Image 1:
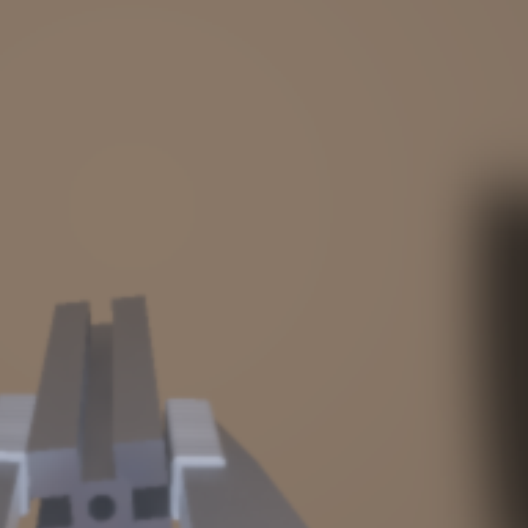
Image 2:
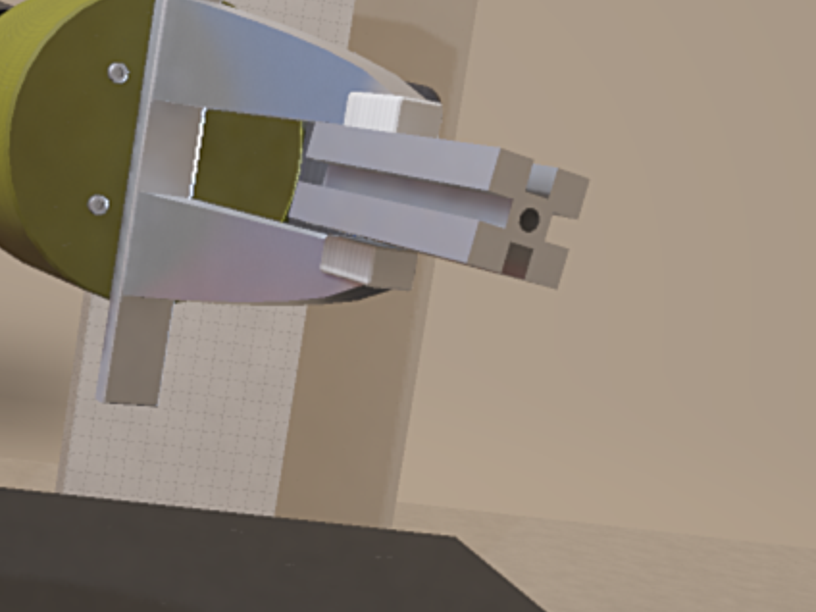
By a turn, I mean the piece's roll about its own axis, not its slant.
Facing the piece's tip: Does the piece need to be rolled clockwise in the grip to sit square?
No
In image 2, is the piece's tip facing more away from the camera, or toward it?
Toward
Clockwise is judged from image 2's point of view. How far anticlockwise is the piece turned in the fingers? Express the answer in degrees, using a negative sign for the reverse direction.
-8
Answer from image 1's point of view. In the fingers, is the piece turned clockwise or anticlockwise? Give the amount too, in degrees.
Anticlockwise, 8 degrees
